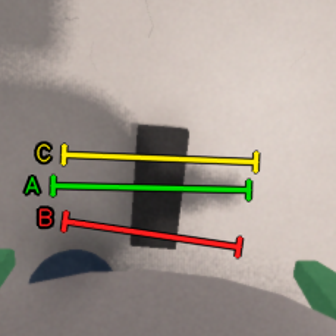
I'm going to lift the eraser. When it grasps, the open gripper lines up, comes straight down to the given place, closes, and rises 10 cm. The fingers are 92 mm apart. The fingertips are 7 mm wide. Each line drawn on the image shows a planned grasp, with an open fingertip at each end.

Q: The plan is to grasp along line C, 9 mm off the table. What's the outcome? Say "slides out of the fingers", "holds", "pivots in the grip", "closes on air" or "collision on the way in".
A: holds
